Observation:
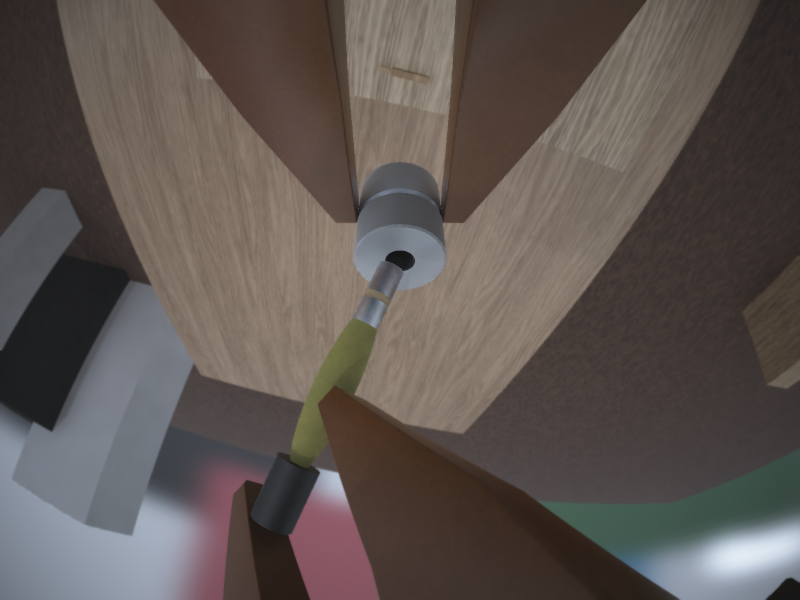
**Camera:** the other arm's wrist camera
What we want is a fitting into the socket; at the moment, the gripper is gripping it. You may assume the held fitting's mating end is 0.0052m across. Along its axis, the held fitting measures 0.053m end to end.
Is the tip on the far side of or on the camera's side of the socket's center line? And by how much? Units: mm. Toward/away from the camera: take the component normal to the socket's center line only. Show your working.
Tip at [391, 267], socket at [400, 261]
Gap along the axis ≈ 4.0 mm
Pushed straight in, it lands at [392, 253]
Its miss has a component of 7.9 px towards the camera
Scale that way ≈ 3.52 px/mm
Offset = 7.9 / 3.52 = 2.2 mm
Answer: 2.2 mm to the camera's side
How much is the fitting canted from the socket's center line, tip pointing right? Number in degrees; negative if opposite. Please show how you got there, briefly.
Tip at [391, 267]
50 mm back along its center line: [277, 509]
If it were straight, that would be at [388, 550]
The difference has a component of 128.4 px left
At about 6.41 px/mm, that's 128.4 / 6.41 = 20.0 mm
Its tail end leans asin(20.0 / 50) = 24° that way, so its tip points right
Answer: 24
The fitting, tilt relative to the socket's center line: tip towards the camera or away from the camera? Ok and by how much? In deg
21° towards
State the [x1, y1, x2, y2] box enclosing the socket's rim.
[386, 251, 413, 270]
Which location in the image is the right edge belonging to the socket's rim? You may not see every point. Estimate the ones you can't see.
[413, 261]
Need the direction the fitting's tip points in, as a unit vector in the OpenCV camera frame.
[0.40, -0.87, 0.28]
